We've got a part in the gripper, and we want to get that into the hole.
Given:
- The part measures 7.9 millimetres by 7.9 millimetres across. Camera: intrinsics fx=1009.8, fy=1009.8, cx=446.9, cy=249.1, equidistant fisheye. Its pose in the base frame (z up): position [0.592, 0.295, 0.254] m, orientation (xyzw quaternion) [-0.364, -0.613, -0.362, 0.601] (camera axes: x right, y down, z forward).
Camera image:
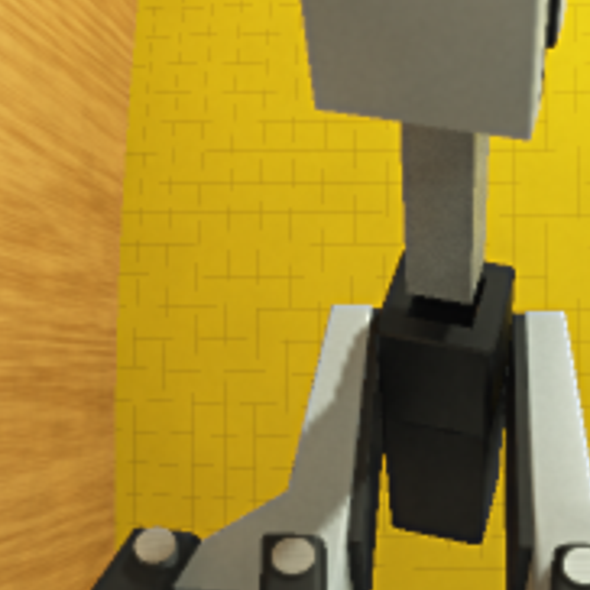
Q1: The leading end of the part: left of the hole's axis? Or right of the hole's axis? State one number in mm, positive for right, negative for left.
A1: 0.0
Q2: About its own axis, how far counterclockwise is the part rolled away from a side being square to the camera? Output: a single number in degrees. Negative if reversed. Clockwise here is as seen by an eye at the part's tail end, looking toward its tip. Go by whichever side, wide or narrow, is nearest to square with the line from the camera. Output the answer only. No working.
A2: -13.4
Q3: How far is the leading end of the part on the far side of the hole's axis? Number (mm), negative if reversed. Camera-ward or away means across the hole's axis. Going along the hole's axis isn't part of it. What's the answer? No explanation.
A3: 0.0
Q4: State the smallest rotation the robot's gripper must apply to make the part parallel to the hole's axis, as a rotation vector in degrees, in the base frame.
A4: [0, 0, 0]
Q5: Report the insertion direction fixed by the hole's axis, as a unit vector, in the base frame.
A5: [0.28, 0.96, -0.01]
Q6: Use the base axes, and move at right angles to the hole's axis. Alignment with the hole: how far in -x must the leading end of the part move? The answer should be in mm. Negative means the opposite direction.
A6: 0.0
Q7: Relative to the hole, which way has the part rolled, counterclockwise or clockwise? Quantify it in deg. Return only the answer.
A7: 0.0 degrees
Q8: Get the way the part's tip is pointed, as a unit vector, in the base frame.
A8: [0.28, 0.96, -0.01]
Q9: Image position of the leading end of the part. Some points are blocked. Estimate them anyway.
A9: (446, 274)
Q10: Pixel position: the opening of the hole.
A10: (446, 296)
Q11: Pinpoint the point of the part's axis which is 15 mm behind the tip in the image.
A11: (446, 183)
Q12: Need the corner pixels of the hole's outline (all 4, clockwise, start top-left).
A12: (422, 268), (485, 279), (471, 327), (406, 315)
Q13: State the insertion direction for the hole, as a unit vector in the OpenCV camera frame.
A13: [0.00, 0.70, 0.71]
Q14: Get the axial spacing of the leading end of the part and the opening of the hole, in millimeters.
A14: 4.1
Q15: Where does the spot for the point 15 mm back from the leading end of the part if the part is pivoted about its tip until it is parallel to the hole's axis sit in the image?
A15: (446, 183)
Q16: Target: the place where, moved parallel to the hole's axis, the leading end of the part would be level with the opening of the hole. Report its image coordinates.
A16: (446, 296)
